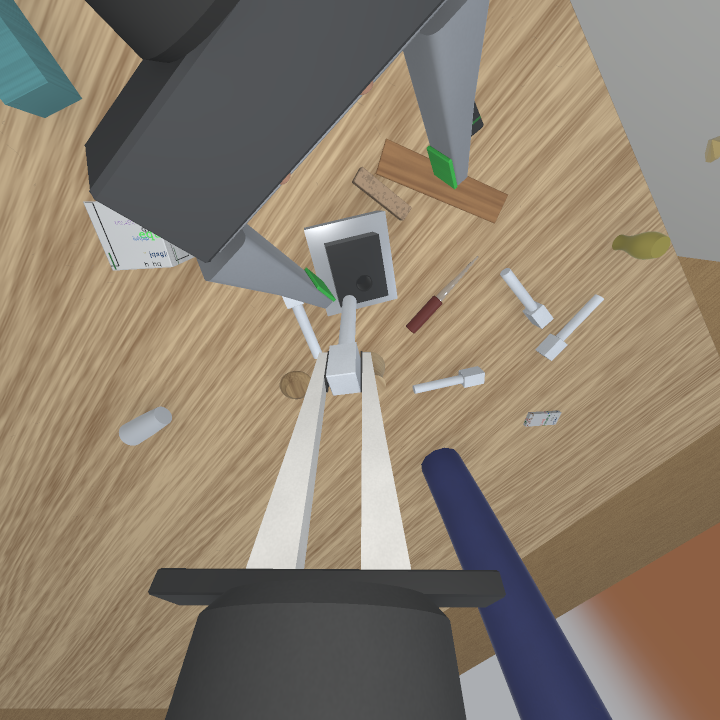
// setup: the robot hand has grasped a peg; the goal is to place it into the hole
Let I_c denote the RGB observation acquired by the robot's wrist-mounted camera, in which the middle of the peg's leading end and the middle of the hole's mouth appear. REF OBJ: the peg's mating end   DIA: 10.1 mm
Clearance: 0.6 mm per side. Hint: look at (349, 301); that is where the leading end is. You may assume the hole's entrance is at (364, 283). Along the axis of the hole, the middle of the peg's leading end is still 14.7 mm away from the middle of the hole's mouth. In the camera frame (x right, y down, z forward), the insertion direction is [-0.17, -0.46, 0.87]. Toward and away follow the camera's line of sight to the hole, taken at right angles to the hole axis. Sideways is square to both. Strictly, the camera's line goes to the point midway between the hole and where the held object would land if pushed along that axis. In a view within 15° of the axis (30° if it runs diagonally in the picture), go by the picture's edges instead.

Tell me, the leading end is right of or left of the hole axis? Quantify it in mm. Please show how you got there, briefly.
Leading end at (349, 301), hole at (364, 283)
Gap along the axis ≈ 14.7 mm
Pushed straight in, it lands at (347, 295)
Its miss has a component of 21.1 px left
Scale that way ≈ 1.29 px/mm
Offset = 21.1 / 1.29 = 16.4 mm
So: left, 16.4 mm
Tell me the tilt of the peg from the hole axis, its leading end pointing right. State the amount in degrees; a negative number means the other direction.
16
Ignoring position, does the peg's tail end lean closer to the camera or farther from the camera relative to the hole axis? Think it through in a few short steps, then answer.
Leading end at (349, 301)
50 mm back along its center line: (346, 344)
If it were straight, that would be at (361, 326)
The difference has a component of 9.6 px farther from the camera
At about 1.53 px/mm, that's 9.6 / 1.53 = 6.3 mm
Its tail end leans asin(6.3 / 50) = 7° that way, so its leading end points closer to the camera
So: farther
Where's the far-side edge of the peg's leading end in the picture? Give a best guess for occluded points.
(353, 306)
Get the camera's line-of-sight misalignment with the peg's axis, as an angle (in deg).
31°
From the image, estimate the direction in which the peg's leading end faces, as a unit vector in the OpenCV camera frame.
[0.01, -0.67, 0.74]
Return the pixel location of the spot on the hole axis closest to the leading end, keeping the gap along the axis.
(367, 288)
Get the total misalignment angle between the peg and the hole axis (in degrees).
17°
